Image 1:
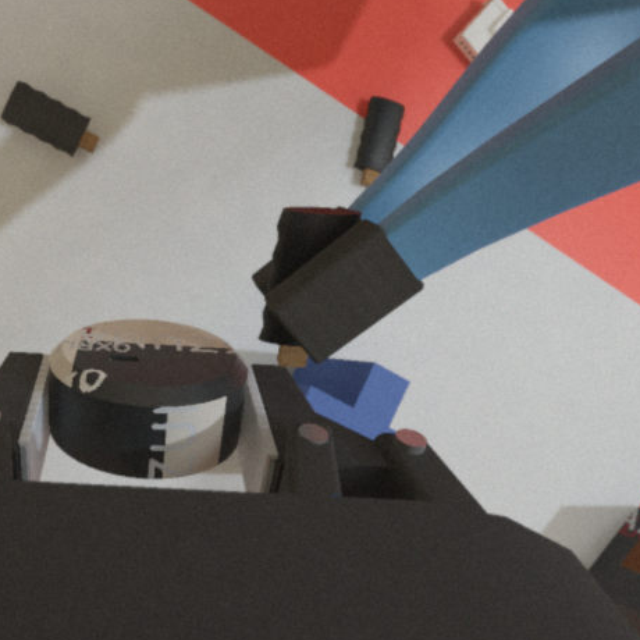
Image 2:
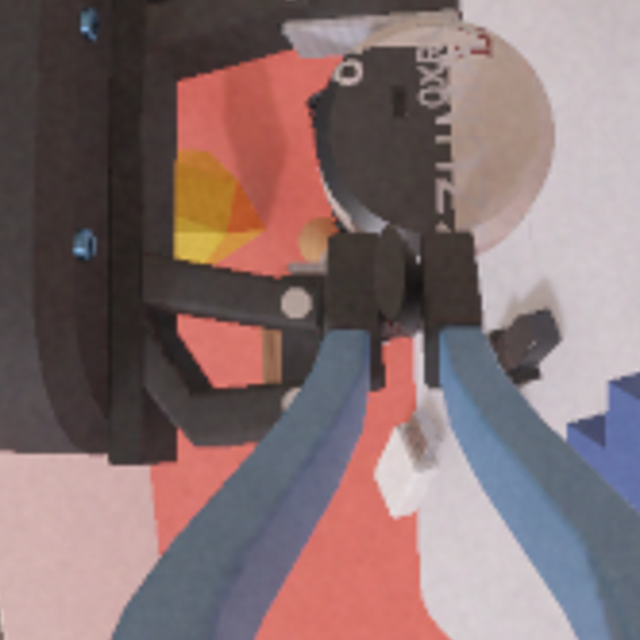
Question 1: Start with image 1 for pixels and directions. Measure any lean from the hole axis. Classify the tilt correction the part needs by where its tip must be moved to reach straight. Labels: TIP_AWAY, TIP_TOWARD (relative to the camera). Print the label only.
TIP_TOWARD
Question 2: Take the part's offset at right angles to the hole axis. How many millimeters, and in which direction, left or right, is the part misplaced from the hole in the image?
29 mm, right
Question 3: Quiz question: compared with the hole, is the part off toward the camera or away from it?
Away from it
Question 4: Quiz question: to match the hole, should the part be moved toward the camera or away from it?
Toward it
